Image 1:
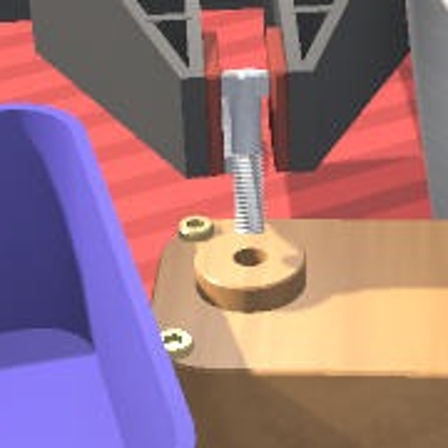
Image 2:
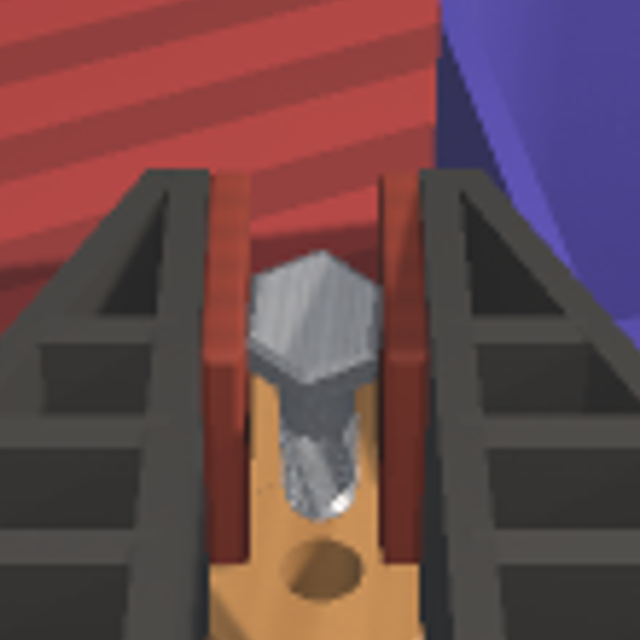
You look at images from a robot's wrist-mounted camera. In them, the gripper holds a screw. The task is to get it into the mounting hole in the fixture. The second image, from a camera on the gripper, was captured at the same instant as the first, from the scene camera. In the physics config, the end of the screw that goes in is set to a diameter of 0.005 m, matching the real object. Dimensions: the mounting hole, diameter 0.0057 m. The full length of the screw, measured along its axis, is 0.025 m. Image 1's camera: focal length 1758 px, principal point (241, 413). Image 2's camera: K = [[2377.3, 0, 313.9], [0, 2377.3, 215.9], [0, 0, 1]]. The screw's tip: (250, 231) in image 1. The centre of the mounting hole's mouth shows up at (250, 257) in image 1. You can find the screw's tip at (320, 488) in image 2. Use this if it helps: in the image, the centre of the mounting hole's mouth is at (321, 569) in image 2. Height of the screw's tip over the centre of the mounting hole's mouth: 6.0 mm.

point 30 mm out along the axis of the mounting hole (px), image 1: (243, 89)
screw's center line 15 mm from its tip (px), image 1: (246, 137)
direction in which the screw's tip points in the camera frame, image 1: [0.03, 0.96, 0.29]
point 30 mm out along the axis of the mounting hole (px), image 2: (322, 234)
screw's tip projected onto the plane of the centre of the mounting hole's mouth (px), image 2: (320, 548)
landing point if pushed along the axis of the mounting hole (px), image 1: (251, 263)
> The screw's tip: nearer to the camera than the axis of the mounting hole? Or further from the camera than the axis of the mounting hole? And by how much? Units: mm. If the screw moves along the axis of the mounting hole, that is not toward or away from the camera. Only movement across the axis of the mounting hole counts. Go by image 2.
1.9 mm further
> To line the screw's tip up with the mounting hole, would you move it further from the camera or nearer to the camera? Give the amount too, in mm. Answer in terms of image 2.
1.9 mm nearer
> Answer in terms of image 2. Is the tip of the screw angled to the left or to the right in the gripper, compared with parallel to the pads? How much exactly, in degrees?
1 degree right
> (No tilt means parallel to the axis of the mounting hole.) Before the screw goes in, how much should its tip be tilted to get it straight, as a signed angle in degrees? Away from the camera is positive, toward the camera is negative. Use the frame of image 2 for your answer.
-20°
